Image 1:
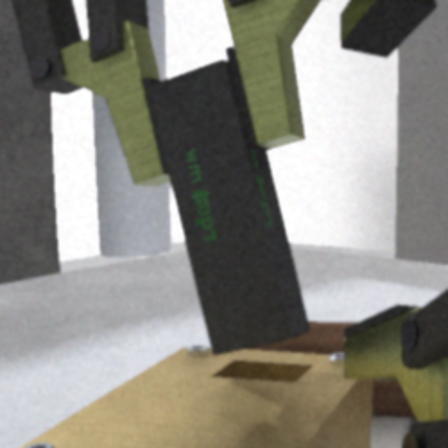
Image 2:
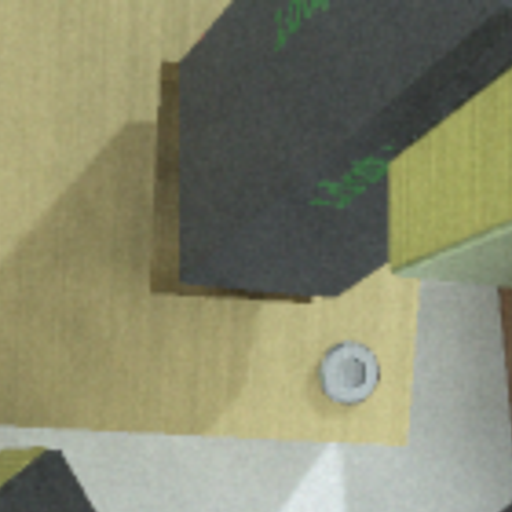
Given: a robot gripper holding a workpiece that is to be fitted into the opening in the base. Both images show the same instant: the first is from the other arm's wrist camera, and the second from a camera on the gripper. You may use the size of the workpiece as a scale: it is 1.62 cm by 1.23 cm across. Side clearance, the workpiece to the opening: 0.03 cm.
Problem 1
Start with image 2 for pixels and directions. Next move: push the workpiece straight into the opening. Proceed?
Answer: Not yet. Swing the workpiece's tail end 6.5° to the left and 14.9° toward the bottom of the picture, pivoting on its tip. Then guide it straight in.
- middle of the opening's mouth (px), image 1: x=262, y=370
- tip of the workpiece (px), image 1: x=262, y=343
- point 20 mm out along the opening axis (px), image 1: x=261, y=269
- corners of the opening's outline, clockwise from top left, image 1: x=210, y=376, x=234, y=359, x=313, y=365, x=295, y=383
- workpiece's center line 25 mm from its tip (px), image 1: x=232, y=218
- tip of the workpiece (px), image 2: x=257, y=183
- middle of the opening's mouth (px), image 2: x=238, y=185
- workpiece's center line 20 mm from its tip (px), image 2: x=356, y=93
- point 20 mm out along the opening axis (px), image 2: x=302, y=176
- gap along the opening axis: 5.4 mm
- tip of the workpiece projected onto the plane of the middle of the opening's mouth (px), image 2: x=240, y=185
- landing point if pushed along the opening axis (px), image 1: x=263, y=370
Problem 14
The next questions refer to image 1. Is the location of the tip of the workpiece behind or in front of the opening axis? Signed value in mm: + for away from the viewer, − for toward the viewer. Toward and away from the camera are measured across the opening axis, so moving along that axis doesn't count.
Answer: +0.2
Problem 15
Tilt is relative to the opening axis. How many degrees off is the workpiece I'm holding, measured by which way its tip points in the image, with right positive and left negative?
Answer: 12.6°
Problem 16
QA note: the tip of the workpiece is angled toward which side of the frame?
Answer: Right
